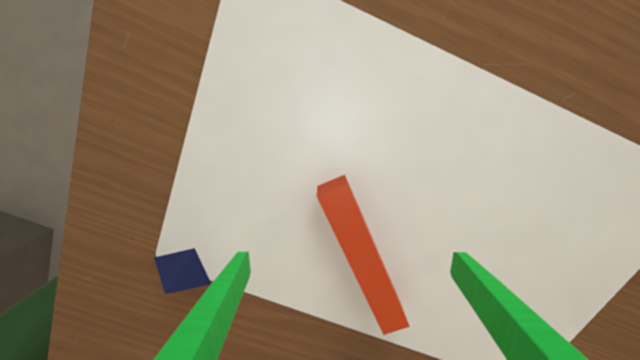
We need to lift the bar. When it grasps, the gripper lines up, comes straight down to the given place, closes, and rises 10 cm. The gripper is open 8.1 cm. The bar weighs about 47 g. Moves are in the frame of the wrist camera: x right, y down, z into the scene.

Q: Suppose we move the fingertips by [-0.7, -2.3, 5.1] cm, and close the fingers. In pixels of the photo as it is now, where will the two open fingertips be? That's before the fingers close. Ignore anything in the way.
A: [260, 196] and [396, 196]

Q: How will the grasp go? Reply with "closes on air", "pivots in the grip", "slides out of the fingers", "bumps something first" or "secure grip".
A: closes on air

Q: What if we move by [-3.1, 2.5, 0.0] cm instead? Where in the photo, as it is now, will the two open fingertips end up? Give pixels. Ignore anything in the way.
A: [172, 323] and [372, 325]

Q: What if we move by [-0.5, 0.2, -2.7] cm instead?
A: [210, 295] and [480, 296]

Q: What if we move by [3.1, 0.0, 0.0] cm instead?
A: [327, 261] and [529, 262]

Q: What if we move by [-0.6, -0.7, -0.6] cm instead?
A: [231, 248] and [444, 248]

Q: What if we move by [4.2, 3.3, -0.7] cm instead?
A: [356, 354] and [573, 356]

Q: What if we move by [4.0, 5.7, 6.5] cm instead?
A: [338, 319] and [464, 320]

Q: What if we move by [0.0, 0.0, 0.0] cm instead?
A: [250, 261] and [451, 262]
